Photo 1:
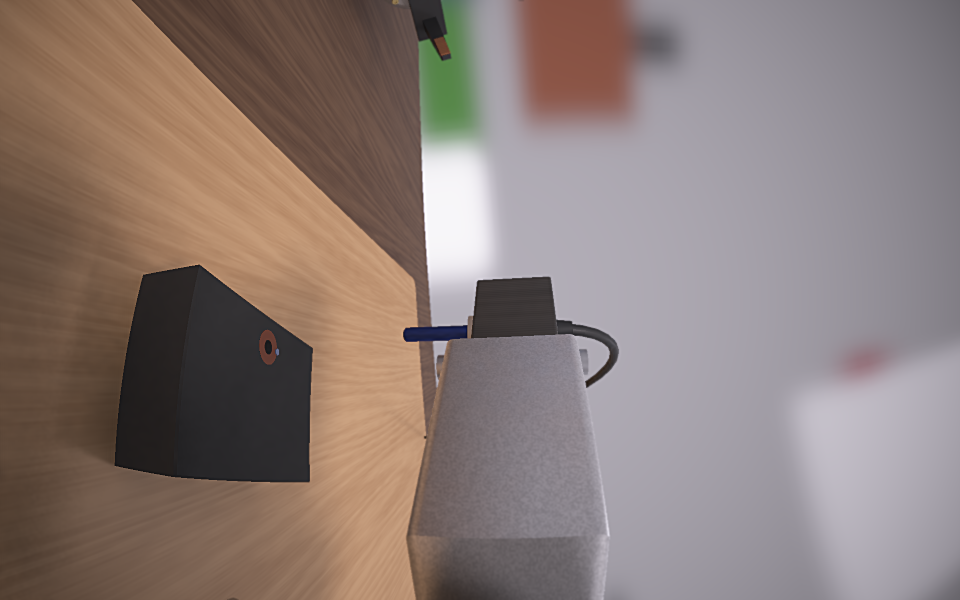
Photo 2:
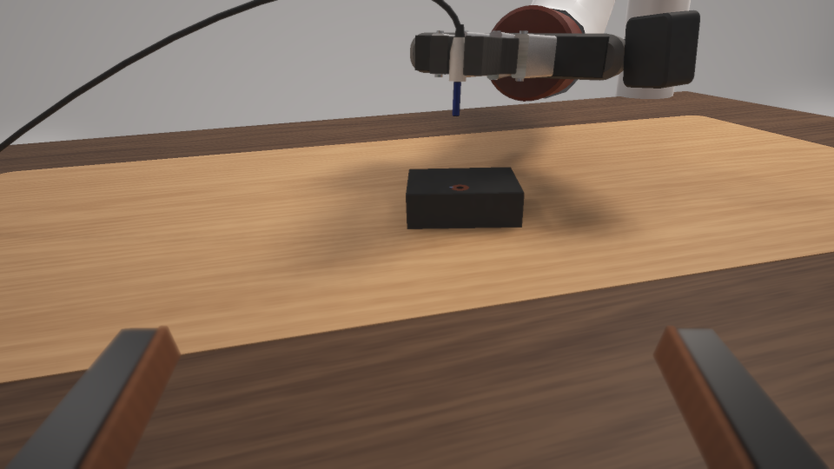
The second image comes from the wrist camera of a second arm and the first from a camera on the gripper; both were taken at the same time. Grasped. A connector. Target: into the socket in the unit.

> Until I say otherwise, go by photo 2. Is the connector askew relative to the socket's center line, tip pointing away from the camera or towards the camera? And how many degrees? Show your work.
If it were straight, the connector would be seen about 79° from end-on
It's seen about 83° from end-on
Its tail end leans 83 - 79 = 4° away from the camera, so its tip points towards the camera
=> towards, 4°
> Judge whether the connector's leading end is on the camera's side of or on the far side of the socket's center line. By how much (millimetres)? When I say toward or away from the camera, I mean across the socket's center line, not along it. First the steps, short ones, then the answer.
Photo 2: tip at x=455, y=116, socket at x=460, y=187
Photo 1: tip at x=404, y=334, socket at x=268, y=347
Let g be the gap along the axis, d the offset away from photo 2's camera, and s the offset to the right in photo 2
s ≈ -2.6 mm
In photo 2 it looks 38.1 mm out along the axis: 0.94 g + 0.33 d = 38.1
In photo 1 it looks -0.9 mm across the axis (down is positive): 0.93 d - 0.37 s = -0.9
Solving: g = 41.2 mm, d = -2.0 mm
=> camera's side, 2.0 mm
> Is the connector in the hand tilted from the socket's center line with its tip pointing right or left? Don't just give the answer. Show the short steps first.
Tip at x=455, y=116
30 mm back along its center line: x=458, y=56
If it were straight, that would be at x=456, y=56
The difference has a component of 2.5 px right
At about 1.96 px/mm, that's 2.5 / 1.96 = 1.3 mm
Its tail end leans asin(1.3 / 30) = 2° that way, so its tip points left
=> left
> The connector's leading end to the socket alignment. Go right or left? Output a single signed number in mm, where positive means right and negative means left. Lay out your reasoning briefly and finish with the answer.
Tip at x=455, y=116, socket at x=460, y=187
Gap along the axis ≈ 41.1 mm
Pushed straight in, it lands at x=455, y=188
Its miss has a component of 4.6 px left
Scale that way ≈ 1.75 px/mm
Offset = 4.6 / 1.75 = 2.6 mm
=> 2.6
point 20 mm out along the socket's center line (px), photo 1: x=328, y=343
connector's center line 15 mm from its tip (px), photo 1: x=458, y=332
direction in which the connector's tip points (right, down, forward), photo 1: [-0.99, 0.05, 0.11]
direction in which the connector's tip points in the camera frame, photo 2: [-0.02, 0.93, 0.37]
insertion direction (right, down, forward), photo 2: [0.03, 0.91, 0.42]
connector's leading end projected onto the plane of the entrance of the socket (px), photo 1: x=273, y=343
